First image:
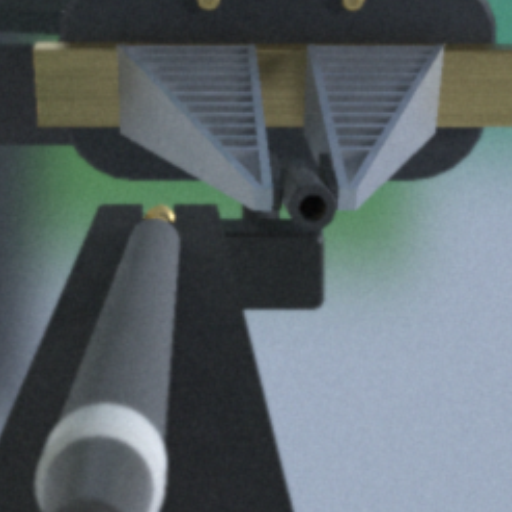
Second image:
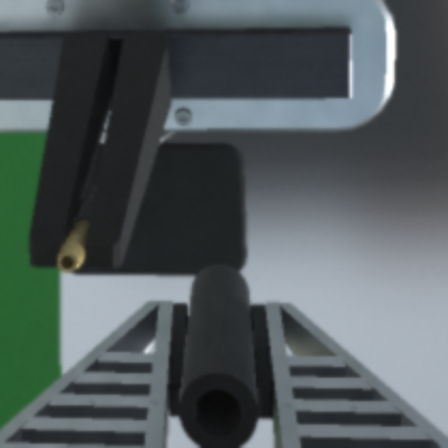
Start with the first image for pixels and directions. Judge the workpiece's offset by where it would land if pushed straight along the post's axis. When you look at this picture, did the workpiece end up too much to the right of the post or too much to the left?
right
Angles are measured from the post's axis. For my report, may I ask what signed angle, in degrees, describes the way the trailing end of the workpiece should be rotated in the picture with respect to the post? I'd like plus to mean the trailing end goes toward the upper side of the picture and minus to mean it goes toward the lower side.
-3°
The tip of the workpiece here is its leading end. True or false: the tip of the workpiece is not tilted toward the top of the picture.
True
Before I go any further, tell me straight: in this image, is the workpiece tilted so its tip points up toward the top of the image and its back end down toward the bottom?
No
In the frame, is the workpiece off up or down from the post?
down
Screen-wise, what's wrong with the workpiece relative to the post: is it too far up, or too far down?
It's too far down on the screen.
